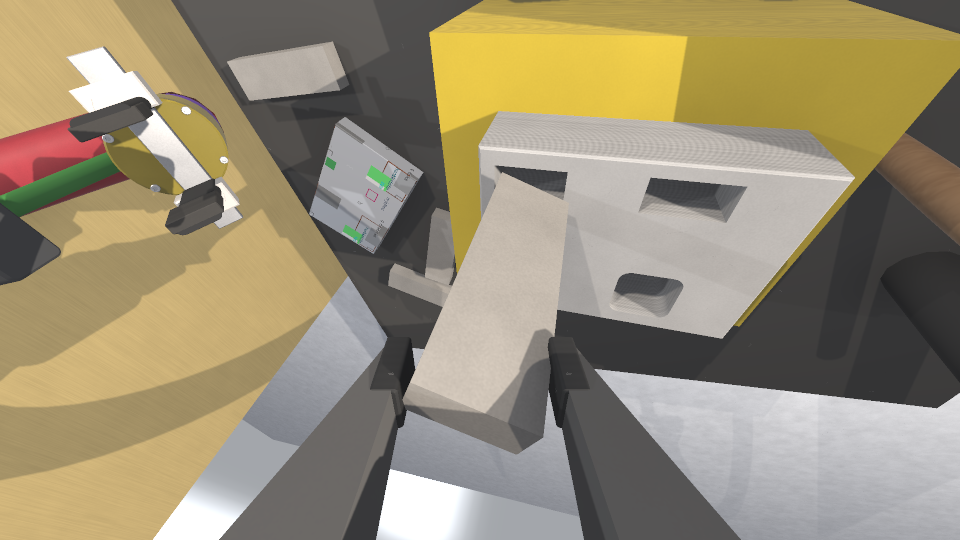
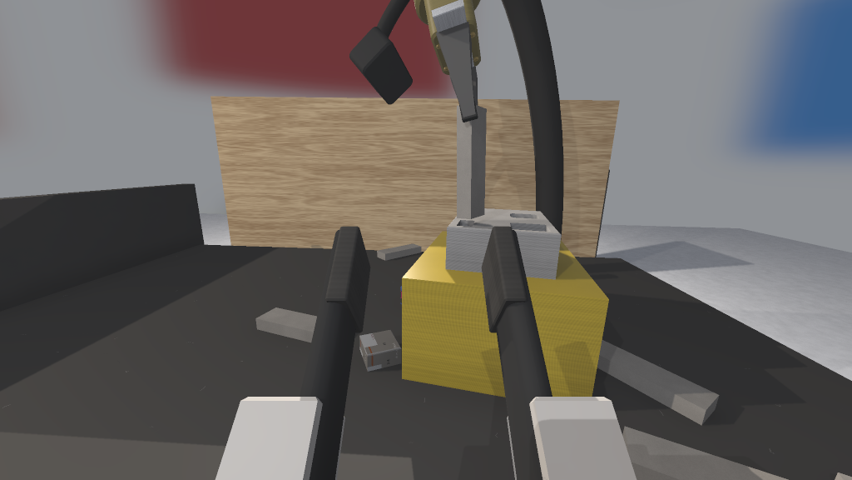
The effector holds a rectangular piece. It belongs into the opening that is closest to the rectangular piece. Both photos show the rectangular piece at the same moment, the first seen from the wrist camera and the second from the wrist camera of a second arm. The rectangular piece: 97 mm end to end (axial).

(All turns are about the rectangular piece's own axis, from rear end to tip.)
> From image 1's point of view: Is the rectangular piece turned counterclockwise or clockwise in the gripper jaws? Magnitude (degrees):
Clockwise, 19.6°
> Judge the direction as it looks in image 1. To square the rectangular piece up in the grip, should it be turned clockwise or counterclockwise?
Counterclockwise
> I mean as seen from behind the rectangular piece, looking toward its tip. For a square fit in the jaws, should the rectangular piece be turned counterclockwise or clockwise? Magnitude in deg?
Counterclockwise, 19.6°
